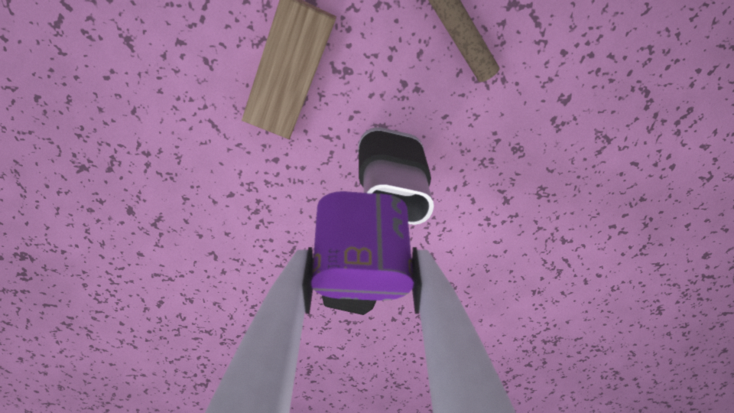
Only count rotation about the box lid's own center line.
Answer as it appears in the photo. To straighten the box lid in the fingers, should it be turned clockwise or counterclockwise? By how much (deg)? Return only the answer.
7° counterclockwise
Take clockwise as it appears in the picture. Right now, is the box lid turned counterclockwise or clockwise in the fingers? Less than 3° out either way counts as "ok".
Clockwise
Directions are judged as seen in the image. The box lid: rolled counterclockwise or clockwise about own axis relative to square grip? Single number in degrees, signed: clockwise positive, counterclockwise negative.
7
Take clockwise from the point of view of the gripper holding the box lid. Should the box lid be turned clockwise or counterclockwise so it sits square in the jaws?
Counterclockwise
